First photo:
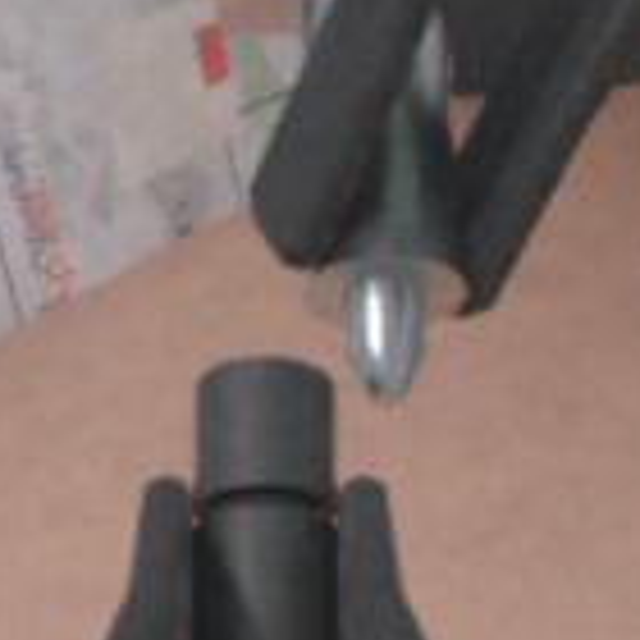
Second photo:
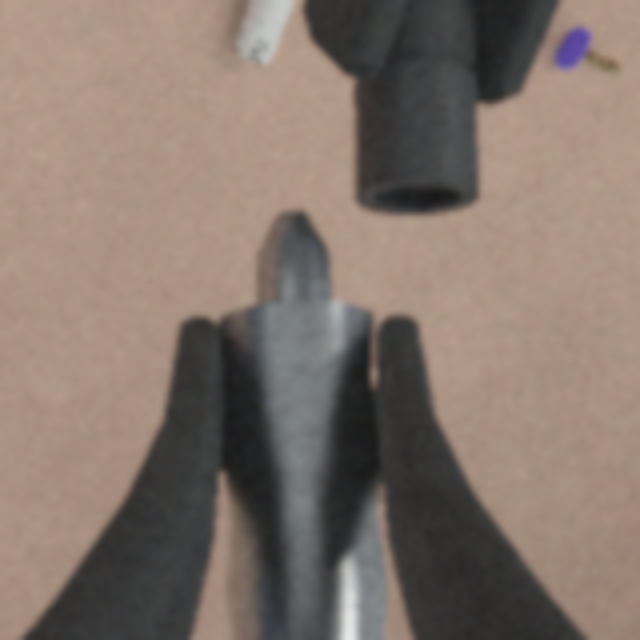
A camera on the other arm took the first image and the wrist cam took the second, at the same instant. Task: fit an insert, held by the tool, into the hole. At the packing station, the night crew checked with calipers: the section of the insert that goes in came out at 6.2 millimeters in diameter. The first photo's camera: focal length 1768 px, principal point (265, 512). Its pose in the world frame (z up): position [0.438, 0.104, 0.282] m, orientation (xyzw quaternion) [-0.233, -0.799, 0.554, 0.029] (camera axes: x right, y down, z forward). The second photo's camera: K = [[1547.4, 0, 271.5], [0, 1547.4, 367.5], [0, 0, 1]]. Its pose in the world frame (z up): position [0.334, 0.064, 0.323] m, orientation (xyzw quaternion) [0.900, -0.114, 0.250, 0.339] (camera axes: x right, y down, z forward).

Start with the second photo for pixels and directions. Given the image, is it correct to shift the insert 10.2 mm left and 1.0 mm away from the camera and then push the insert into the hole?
Not yet. That move goes the wrong way. Move the insert 10.2 mm right and 1.0 mm away from the camera. Then guide it straight in.
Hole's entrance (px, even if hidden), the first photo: (265, 389)
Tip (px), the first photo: (387, 400)
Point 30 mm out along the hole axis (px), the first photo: (265, 54)
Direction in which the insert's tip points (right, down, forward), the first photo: [0.01, 0.93, -0.37]
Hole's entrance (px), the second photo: (417, 198)
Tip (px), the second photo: (291, 214)
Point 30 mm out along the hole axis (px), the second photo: (426, 570)
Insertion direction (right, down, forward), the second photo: [-0.01, -0.98, 0.19]
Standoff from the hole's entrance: 1.4 mm
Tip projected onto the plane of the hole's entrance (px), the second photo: (291, 198)
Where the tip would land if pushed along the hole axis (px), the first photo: (388, 417)

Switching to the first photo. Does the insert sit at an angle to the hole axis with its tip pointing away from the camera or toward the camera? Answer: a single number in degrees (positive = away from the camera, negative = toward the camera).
+2
